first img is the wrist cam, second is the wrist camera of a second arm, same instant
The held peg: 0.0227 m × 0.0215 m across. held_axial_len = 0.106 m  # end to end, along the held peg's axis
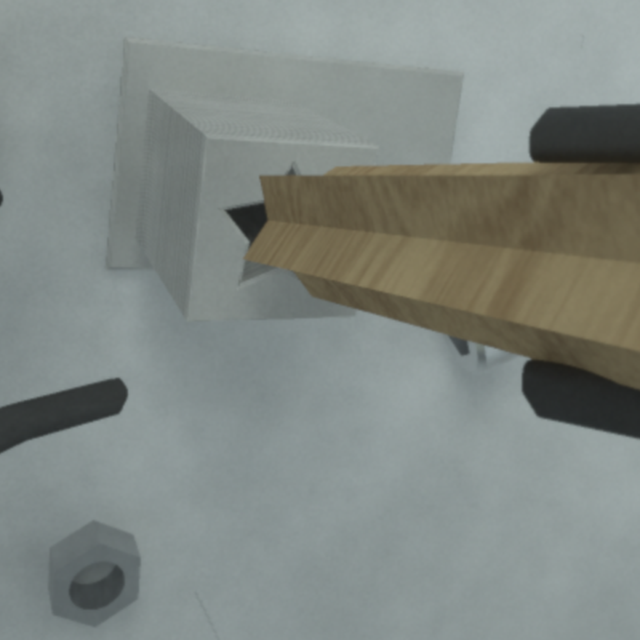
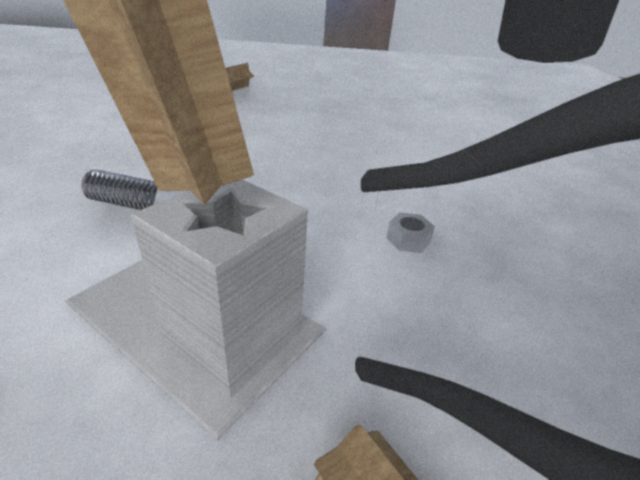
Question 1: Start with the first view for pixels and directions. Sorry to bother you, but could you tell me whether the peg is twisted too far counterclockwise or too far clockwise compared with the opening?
Clockwise

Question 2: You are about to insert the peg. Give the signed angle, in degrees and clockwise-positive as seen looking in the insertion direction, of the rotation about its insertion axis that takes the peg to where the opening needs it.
-27°

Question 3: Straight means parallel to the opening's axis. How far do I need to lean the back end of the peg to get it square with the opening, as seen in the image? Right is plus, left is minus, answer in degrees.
-4°

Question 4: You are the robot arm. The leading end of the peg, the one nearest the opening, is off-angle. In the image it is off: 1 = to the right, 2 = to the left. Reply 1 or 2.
2

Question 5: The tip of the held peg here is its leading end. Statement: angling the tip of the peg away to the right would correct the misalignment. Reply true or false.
true

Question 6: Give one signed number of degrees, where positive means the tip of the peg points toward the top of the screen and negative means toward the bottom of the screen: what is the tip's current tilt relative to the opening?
-13

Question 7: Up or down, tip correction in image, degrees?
Up 13°

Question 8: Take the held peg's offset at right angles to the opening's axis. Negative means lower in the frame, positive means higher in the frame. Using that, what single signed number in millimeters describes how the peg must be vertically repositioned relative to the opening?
-4.9 mm

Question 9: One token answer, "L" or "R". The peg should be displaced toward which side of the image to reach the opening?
R
